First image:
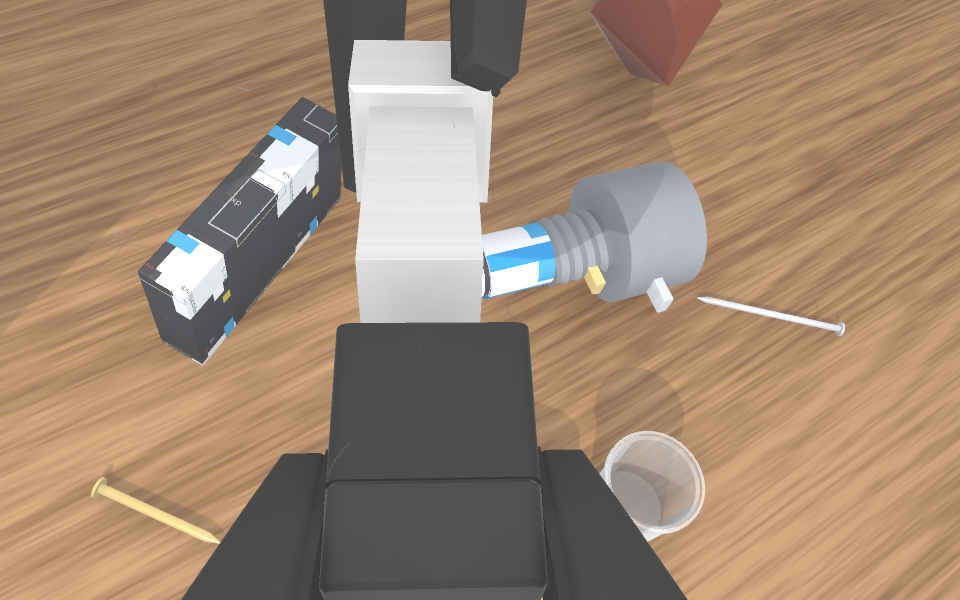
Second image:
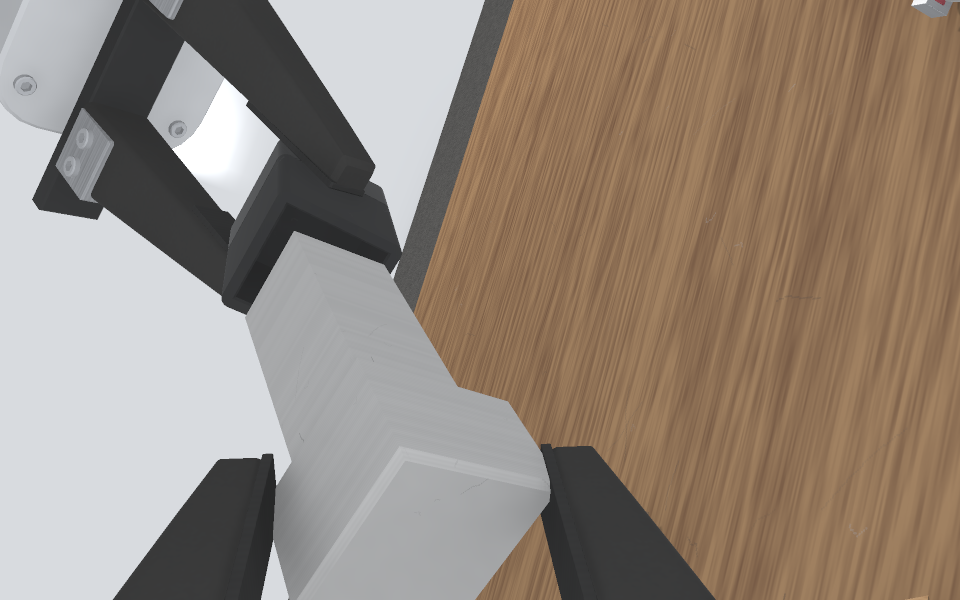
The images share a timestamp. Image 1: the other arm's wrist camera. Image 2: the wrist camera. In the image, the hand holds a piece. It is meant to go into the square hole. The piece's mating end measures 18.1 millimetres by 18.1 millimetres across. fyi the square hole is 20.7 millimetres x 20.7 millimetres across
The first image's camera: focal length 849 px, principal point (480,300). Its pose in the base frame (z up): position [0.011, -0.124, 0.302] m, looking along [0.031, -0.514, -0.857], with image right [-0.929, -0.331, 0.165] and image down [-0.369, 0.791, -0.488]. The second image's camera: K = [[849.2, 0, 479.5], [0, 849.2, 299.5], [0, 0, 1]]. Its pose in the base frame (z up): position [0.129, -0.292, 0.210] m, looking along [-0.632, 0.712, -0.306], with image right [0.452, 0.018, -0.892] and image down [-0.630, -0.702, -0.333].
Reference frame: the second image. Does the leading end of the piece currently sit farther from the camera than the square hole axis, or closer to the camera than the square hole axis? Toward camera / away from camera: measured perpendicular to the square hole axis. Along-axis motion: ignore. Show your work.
The second image: tip at (315,290), square hole at (312,276)
The first image: tip at (420,306), square hole at (433,369)
Let g be the gap along the axis, d the offset away from the second image's camera, and s the offset to the right in the second image
s ≈ 0.4 mm
In the second image it looks 2.6 mm out along the axis: 0.43 g + 0.9 d = 2.6
In the first image it looks 9.4 mm out along the axis: 0.88 g - 0.25 d - 0.41 s = 9.4
Solving: g = 10.3 mm, d = -2.0 mm
Answer: closer
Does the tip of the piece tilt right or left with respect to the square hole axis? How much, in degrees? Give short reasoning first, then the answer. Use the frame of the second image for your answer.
Tip at (315,290)
50 mm back along its center line: (407,491)
If it were straight, that would be at (329,469)
The difference has a component of 77.6 px right
At about 7.95 px/mm, that's 77.6 / 7.95 = 9.8 mm
Its tail end leans asin(9.8 / 50) = 11° that way, so its tip points left
Answer: 11 degrees left
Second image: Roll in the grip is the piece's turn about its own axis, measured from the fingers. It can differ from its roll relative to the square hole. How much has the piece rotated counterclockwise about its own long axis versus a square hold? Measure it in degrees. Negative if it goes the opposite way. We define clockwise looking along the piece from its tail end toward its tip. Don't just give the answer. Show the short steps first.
Across its tip, its midline runs from (291,331) to (340,248)
Square in the fingers, that would run from (319,332) to (311,246)
So it's rolled about 33° clockwise
Answer: -33
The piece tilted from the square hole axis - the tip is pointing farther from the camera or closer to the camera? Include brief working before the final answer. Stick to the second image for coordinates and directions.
Tip at (315,290)
50 mm back along its center line: (407,491)
If it were straight, that would be at (329,469)
The difference has a component of 37.5 px farther from the camera
At about 6.25 px/mm, that's 37.5 / 6.25 = 6.0 mm
Its tail end leans asin(6.0 / 50) = 7° that way, so its tip points closer to the camera
Answer: closer
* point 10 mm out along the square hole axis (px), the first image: (433,310)
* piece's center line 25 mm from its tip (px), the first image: (421,204)
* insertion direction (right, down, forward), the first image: [0.03, 0.84, -0.55]
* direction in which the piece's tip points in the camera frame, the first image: [0.04, 0.69, -0.72]
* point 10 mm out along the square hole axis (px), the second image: (314,300)
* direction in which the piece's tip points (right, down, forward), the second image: [-0.39, -0.53, 0.75]
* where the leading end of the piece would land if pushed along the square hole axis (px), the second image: (313,266)
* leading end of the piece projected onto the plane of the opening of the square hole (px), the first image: (420,366)
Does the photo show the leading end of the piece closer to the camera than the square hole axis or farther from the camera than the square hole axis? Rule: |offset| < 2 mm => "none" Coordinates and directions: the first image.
none
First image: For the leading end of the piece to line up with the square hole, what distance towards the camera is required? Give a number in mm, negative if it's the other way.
-0.7
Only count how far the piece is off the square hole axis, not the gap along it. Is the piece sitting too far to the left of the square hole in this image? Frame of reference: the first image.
Yes
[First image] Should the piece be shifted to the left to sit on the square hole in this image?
No
